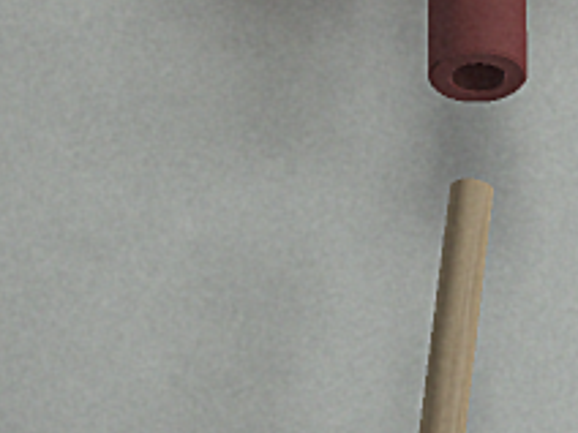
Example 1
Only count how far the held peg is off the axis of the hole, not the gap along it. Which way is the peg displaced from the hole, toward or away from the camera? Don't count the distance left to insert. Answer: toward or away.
away
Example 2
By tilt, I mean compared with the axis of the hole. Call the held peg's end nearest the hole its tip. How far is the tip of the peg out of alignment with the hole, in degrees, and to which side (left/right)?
7 degrees, right
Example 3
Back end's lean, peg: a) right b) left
b
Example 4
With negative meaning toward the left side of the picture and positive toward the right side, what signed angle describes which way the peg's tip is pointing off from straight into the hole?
+7°
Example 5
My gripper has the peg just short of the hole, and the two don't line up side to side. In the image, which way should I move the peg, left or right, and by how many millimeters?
Right, 1 mm
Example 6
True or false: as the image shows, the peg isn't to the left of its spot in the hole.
False
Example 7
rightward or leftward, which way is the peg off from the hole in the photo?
leftward
